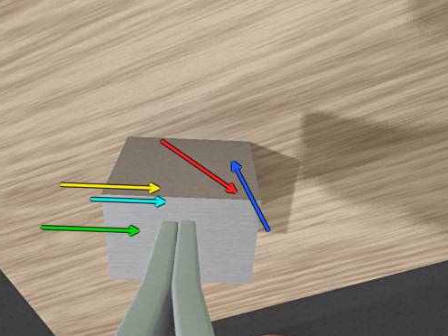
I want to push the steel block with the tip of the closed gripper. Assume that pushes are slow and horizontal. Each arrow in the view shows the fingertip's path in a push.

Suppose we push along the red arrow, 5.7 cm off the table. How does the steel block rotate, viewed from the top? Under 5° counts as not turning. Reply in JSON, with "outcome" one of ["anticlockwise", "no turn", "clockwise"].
{"outcome": "clockwise"}
